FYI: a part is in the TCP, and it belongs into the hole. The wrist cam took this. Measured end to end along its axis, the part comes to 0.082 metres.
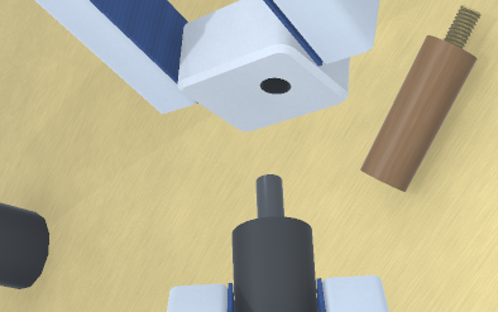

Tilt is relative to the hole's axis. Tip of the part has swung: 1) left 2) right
1
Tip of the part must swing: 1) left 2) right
2
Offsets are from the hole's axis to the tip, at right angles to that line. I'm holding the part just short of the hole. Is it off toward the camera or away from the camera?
It's off away from the camera.
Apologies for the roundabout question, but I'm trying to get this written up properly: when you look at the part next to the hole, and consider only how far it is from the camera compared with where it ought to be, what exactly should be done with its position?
Move it closer to the camera
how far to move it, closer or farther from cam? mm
closer, 1.9 mm
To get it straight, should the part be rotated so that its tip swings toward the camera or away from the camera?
Toward the camera
